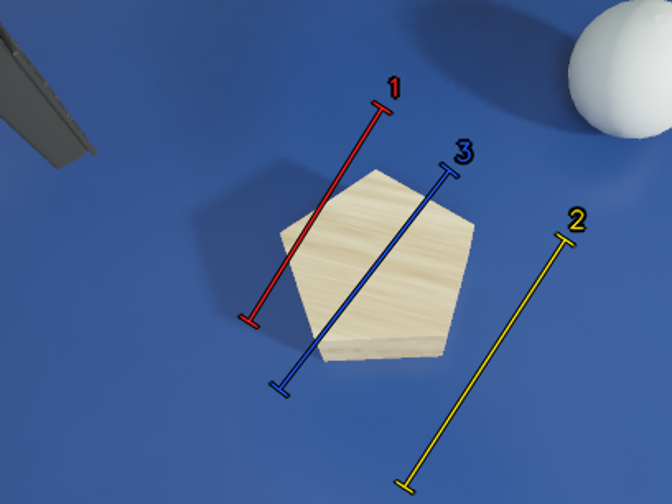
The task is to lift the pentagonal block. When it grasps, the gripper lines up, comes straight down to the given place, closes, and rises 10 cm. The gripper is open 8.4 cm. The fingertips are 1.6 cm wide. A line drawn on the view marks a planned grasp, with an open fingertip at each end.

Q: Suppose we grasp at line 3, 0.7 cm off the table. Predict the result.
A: It's held firmly, and lifts cleanly.
